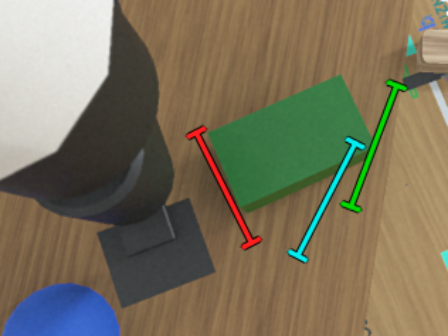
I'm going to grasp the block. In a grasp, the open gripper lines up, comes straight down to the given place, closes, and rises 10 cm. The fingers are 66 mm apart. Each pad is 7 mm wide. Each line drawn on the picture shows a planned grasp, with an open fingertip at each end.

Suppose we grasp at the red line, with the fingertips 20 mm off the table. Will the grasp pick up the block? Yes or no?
Yes
